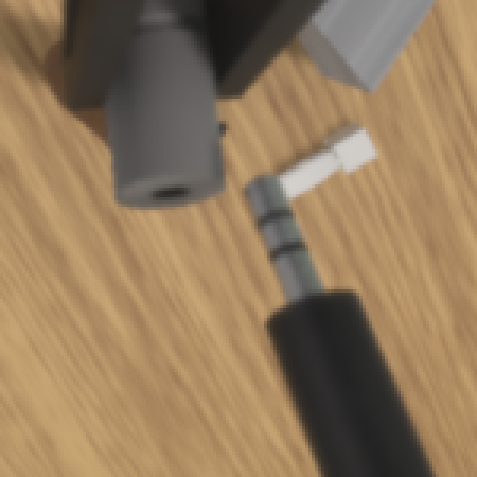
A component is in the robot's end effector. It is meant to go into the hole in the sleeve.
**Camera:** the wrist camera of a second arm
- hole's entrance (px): (170, 192)
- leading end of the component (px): (259, 181)
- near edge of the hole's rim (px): (168, 186)
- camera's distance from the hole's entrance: 10.1 cm
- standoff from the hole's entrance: 1.2 mm
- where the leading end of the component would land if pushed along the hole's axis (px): (258, 169)
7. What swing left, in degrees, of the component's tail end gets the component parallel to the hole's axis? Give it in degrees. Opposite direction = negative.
+11.1
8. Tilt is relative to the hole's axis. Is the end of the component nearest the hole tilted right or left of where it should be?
left
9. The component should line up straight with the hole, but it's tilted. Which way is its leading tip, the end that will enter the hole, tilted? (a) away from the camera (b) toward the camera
a
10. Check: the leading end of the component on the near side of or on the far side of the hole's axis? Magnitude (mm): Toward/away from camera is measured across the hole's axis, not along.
near side, 3.1 mm
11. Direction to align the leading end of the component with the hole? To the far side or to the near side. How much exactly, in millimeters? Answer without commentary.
far side, 3.1 mm
